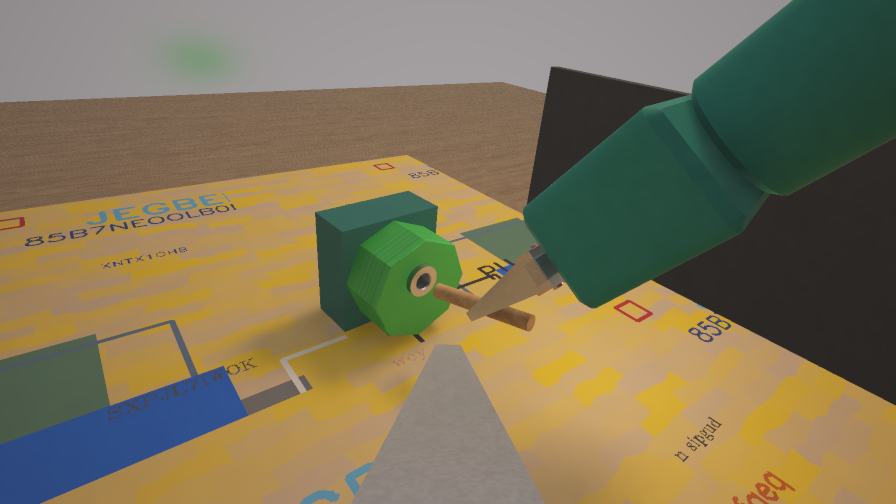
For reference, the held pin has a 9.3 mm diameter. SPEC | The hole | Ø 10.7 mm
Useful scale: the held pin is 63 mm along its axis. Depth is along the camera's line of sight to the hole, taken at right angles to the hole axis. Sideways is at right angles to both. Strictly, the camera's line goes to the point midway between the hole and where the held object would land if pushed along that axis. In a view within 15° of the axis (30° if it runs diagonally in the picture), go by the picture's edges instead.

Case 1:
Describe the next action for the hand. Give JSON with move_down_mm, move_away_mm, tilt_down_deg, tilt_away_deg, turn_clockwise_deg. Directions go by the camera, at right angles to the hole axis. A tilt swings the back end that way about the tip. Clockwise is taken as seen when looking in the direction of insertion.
{"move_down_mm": 0.5, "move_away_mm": -0.5, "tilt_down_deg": 13, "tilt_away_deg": -2, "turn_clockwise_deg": 0}
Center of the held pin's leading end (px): x=437, y=290
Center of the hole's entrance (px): x=423, y=281
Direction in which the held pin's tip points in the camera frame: [-0.79, -0.23, 0.57]
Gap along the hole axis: 12.5 mm
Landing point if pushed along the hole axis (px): x=424, y=281
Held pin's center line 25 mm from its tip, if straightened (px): x=466, y=310
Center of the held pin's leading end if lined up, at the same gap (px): x=436, y=290
